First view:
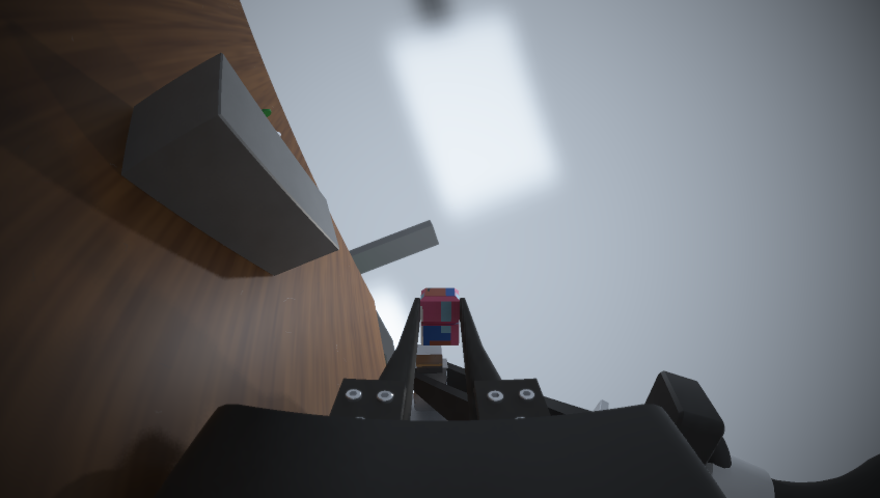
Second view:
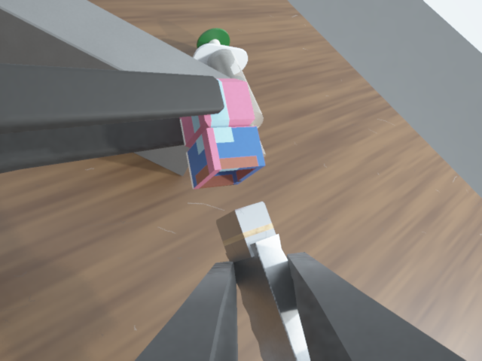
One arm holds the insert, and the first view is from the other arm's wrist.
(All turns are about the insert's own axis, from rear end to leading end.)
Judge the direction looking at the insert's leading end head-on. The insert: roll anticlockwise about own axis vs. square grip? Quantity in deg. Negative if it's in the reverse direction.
29.0

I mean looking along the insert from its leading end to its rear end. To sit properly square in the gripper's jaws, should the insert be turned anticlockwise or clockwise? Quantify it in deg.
clockwise, 29.0 degrees

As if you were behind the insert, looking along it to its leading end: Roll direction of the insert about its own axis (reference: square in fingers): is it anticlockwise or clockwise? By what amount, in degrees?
clockwise, 29.0 degrees

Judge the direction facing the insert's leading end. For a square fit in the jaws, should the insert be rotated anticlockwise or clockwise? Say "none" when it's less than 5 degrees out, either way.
clockwise
